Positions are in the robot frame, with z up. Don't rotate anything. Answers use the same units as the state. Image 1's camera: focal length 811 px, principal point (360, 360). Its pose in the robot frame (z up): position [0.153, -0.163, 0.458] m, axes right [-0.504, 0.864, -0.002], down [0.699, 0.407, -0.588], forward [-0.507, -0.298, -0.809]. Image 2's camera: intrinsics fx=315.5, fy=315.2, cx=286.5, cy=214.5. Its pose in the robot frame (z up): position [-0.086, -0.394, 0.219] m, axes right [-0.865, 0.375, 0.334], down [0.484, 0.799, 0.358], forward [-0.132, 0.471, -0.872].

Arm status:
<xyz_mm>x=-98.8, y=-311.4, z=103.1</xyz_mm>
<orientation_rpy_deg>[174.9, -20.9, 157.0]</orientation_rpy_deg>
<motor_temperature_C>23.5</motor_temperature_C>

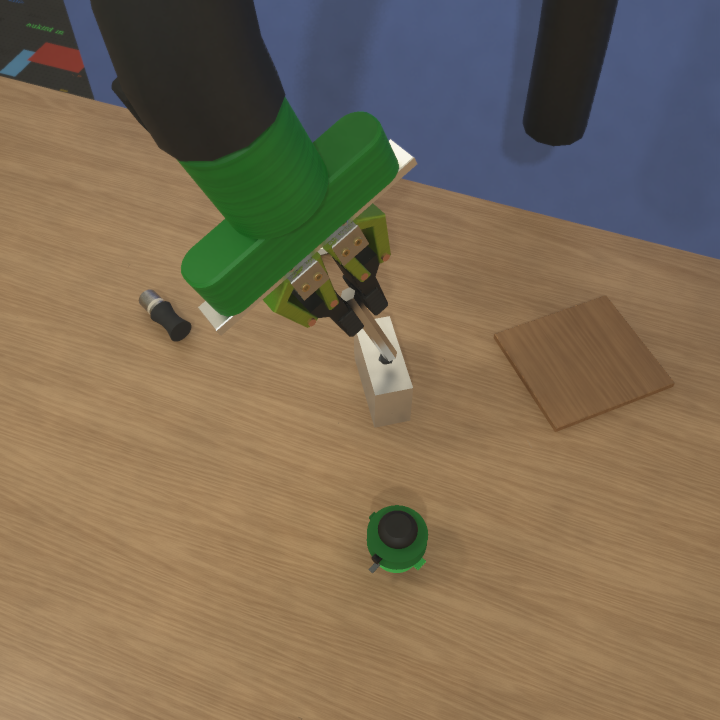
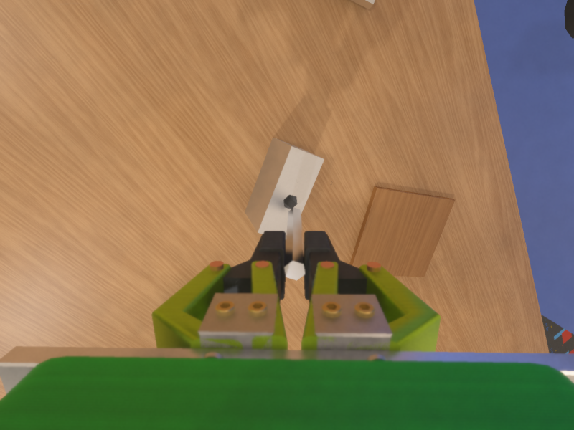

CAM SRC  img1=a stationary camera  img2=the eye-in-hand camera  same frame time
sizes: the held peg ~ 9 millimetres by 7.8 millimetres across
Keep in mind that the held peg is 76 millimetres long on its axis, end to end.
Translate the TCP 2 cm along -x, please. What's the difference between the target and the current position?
x=-20.0, y=0.0, z=0.0
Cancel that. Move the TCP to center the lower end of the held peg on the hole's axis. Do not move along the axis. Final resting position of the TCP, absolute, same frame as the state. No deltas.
x=-101.1, y=-315.7, z=103.1
